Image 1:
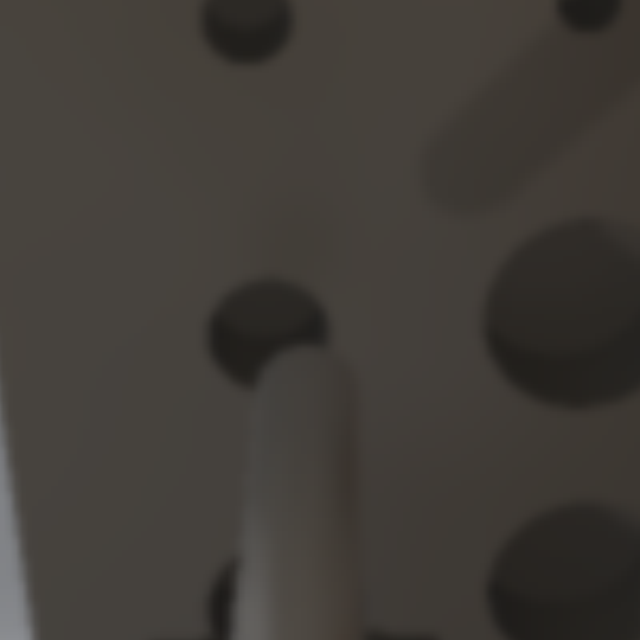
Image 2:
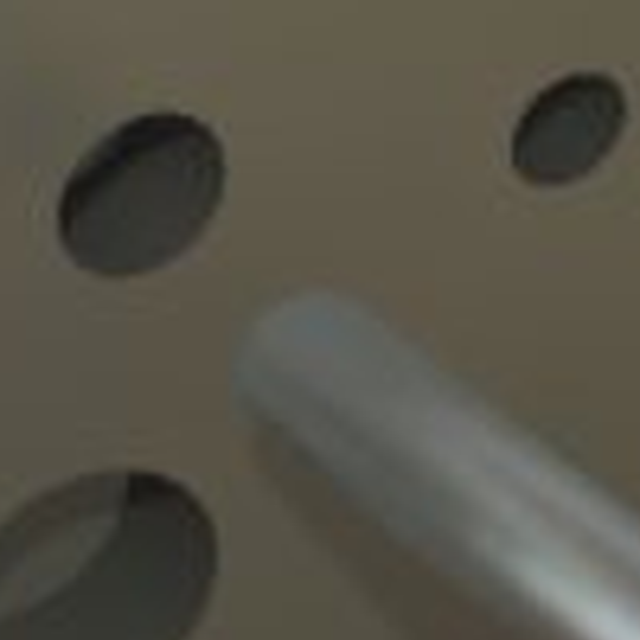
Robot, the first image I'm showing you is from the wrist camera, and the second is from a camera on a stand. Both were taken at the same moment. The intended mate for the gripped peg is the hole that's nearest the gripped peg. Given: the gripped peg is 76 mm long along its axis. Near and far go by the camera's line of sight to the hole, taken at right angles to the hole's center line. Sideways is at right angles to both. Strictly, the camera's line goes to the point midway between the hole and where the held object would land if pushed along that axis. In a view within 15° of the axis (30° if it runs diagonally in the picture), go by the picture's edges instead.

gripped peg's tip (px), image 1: (308, 393)
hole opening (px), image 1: (269, 336)
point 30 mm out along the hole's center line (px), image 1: (275, 437)
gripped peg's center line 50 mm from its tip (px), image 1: (299, 614)
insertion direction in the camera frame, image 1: [-0.09, -0.44, 0.90]
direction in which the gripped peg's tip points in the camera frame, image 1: [-0.03, -0.44, 0.90]
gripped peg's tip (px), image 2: (300, 359)
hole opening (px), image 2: (141, 196)
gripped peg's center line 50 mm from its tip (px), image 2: (635, 624)
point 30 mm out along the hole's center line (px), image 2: (309, 348)
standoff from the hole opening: 24.6 mm
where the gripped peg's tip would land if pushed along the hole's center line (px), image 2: (164, 234)
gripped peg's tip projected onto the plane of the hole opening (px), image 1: (300, 314)

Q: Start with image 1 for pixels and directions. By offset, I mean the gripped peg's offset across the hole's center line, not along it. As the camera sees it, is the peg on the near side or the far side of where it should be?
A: the near side

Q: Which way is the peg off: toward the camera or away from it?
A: Toward the camera, 2.8 mm.

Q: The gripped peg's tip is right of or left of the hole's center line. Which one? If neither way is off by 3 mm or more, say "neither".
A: right

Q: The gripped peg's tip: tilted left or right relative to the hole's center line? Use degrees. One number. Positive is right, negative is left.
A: 3.5

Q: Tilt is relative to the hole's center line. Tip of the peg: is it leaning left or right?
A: Right.
